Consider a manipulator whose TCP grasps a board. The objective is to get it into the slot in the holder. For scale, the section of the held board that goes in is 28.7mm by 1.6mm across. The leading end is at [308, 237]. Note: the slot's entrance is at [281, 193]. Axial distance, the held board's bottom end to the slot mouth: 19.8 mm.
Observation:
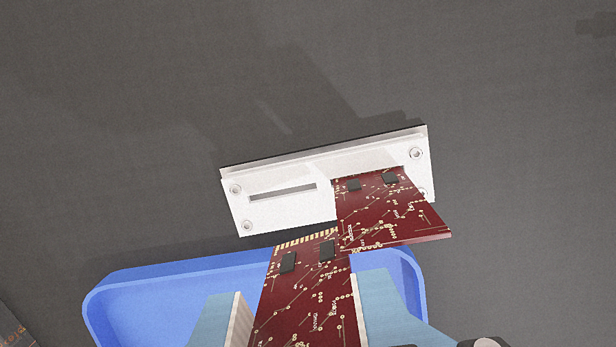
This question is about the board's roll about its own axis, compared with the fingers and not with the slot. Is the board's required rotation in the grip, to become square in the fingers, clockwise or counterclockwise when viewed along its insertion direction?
Clockwise

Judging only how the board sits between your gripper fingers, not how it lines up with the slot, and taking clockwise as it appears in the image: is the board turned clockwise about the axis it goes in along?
No

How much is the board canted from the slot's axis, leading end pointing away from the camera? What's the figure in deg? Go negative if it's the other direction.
0.0

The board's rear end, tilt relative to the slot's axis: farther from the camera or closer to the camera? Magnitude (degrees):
0.0 deg

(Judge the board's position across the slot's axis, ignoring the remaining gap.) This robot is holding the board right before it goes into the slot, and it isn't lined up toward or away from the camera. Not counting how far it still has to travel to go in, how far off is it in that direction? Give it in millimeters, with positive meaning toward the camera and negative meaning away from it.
-7 mm

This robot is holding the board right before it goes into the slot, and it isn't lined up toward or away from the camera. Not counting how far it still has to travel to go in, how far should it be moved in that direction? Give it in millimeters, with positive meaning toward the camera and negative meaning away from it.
+7 mm

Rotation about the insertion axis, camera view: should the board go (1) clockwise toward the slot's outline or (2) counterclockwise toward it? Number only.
1

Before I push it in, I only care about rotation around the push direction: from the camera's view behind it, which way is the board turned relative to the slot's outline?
Counterclockwise
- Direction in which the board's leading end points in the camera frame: [0.06, -0.32, 0.95]
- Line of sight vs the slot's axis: 23.6 deg
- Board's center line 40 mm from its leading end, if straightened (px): [302, 316]
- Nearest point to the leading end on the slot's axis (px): [275, 214]
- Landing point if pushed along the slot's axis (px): [310, 213]
